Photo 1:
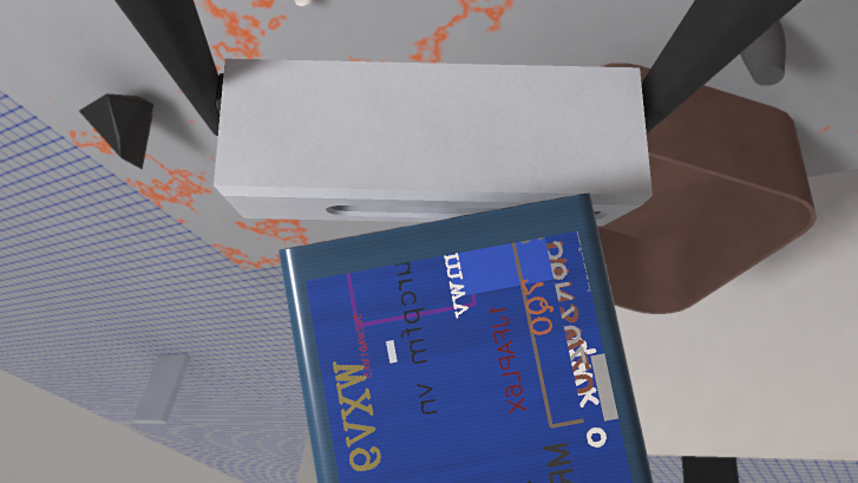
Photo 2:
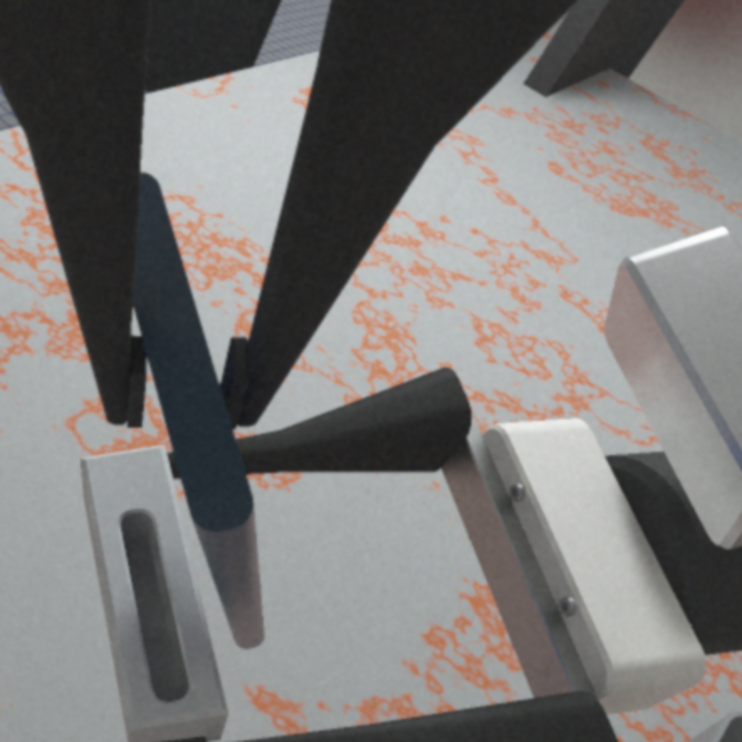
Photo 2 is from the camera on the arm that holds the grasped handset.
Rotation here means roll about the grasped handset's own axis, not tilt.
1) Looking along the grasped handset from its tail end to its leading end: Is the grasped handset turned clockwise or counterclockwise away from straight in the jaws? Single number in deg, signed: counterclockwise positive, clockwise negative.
14
